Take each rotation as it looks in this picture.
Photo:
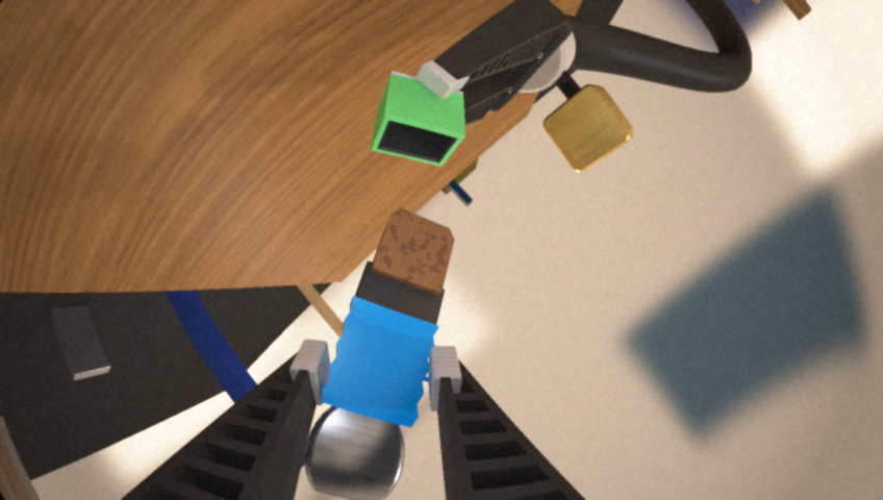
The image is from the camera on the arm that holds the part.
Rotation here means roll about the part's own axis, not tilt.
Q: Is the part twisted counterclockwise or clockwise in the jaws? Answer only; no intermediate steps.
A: clockwise
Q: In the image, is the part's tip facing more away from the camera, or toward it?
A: away
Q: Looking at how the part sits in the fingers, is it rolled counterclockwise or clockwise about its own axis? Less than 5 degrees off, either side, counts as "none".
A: clockwise
